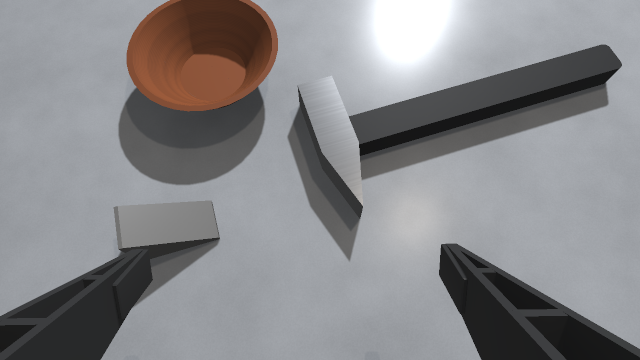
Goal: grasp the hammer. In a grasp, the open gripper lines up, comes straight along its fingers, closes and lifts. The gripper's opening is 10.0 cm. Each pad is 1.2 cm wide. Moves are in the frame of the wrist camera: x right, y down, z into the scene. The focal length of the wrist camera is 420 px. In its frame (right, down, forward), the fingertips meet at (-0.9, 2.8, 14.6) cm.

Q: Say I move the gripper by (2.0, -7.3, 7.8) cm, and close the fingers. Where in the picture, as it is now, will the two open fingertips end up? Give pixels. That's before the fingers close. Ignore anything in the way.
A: (247, 97) and (435, 93)

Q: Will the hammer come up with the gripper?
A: No

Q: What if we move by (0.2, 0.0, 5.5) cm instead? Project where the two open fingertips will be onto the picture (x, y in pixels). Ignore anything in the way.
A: (202, 241) and (411, 237)

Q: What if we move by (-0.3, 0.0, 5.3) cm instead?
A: (189, 242) and (400, 238)

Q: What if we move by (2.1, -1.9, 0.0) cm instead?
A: (210, 208) and (499, 203)

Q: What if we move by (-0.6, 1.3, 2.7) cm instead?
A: (163, 283) and (407, 279)

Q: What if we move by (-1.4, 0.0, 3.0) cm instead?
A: (146, 250) and (386, 246)

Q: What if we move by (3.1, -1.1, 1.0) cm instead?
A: (244, 229) and (515, 224)

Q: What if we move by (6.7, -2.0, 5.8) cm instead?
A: (337, 198) and (544, 194)
